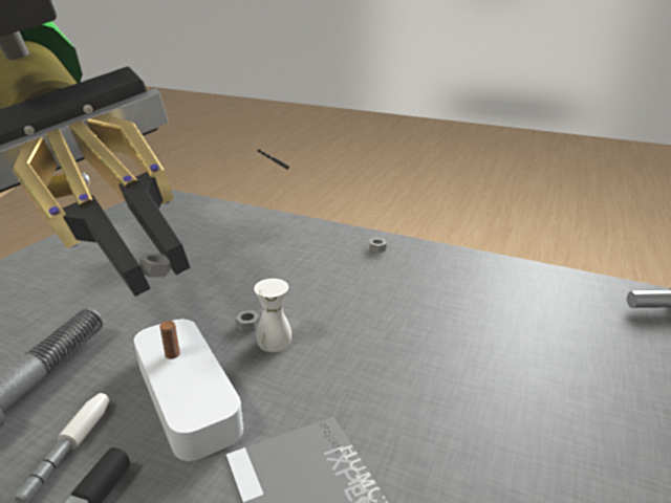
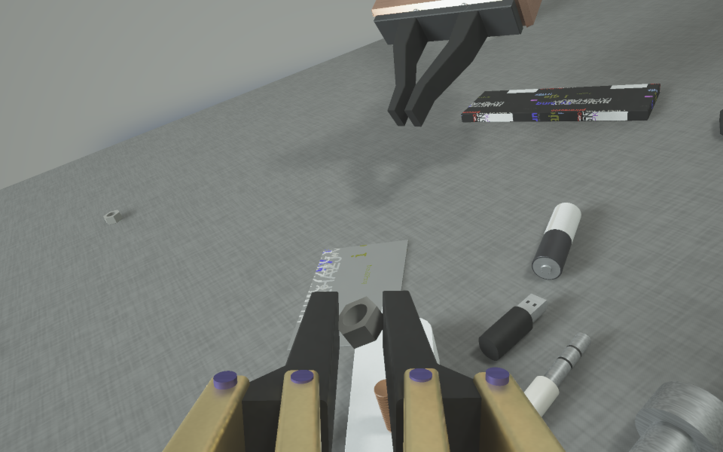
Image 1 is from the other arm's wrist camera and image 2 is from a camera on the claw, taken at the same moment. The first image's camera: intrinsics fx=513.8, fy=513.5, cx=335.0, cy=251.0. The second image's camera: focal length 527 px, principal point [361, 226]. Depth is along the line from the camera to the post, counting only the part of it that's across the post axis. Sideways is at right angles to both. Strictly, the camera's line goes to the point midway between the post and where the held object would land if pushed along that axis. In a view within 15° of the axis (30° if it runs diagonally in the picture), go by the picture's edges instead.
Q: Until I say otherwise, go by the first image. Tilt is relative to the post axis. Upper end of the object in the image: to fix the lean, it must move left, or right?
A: left
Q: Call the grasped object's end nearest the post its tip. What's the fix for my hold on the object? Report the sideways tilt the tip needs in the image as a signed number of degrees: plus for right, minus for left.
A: 16°
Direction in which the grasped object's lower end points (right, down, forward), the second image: [0.51, 0.74, 0.44]
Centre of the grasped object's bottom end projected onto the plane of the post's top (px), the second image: [387, 396]
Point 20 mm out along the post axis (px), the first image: [161, 291]
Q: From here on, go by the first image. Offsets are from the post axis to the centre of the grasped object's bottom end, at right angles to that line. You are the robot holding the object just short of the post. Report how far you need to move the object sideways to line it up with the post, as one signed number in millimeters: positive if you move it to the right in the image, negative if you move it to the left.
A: +2 mm
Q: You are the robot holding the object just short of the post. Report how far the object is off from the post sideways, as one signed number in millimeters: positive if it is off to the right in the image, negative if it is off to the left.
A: -2 mm
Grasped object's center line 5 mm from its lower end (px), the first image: [155, 262]
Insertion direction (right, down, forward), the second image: [0.24, 0.84, 0.49]
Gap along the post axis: 29 mm
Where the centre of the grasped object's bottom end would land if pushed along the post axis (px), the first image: [163, 321]
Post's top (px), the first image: [167, 324]
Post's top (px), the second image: [384, 387]
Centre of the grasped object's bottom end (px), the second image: [366, 329]
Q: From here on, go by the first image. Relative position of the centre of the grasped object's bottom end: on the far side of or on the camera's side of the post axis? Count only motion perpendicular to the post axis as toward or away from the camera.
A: Far side
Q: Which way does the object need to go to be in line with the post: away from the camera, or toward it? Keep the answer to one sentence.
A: It needs to go toward the camera.
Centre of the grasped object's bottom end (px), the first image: [154, 271]
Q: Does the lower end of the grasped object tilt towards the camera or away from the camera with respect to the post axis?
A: Towards
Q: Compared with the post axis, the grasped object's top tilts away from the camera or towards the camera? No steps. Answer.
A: Away
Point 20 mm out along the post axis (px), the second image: [370, 344]
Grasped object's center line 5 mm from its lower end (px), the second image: [358, 318]
